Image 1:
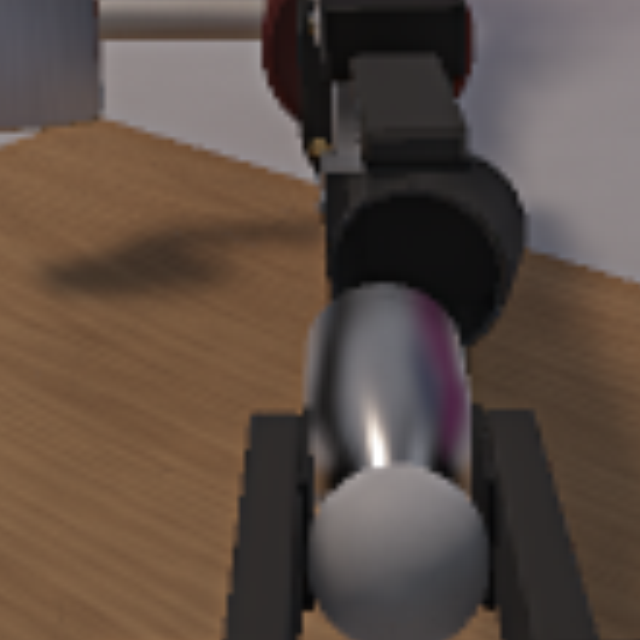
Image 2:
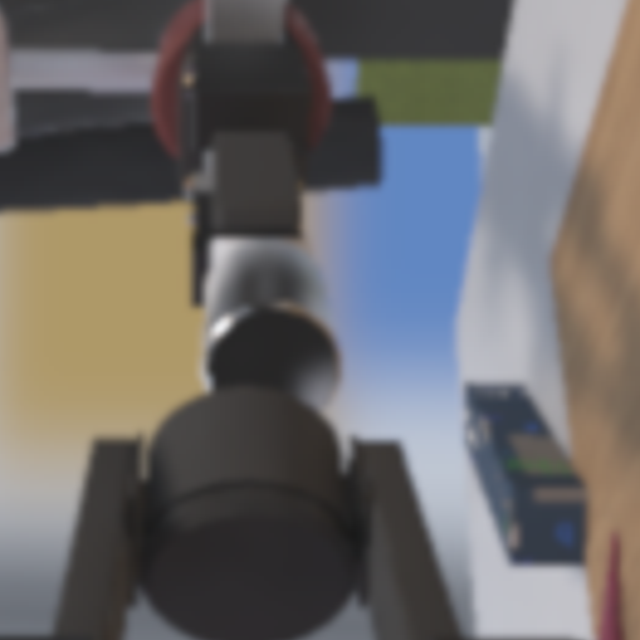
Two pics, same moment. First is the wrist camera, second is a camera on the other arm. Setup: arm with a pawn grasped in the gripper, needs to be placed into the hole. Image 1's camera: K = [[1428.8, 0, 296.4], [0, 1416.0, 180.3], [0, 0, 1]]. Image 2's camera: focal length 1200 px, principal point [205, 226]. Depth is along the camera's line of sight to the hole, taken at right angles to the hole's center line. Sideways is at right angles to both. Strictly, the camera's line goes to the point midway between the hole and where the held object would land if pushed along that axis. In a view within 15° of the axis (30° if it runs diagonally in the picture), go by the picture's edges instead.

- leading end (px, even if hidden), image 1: [382, 353]
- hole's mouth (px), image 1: [416, 274]
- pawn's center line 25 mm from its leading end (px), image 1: [388, 427]
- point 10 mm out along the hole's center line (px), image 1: [404, 295]
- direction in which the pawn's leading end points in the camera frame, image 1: [0.03, -0.31, 0.95]
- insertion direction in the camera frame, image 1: [0.27, -0.31, 0.91]
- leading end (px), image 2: [272, 368]
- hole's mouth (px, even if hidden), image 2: [244, 459]
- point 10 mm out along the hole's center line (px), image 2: [243, 418]
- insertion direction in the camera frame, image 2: [-0.01, 0.55, -0.84]
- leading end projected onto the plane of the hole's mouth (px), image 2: [278, 454]
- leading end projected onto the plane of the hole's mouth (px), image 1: [409, 302]

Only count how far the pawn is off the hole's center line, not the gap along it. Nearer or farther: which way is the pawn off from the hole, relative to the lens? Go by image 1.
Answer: Farther

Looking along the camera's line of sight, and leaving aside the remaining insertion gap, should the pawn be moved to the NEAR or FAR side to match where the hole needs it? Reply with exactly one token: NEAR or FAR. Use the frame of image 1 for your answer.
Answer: NEAR

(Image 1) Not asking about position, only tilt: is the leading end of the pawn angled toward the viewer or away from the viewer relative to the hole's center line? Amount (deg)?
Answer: away, 6°

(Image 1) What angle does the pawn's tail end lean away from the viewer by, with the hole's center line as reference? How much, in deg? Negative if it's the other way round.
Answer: -6

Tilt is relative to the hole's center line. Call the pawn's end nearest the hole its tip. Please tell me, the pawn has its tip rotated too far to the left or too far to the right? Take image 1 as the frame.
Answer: Too far to the left.

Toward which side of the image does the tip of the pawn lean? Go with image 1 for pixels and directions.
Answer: Left

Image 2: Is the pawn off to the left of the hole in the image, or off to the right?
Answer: It's off to the right.

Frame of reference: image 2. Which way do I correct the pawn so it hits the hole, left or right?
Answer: left
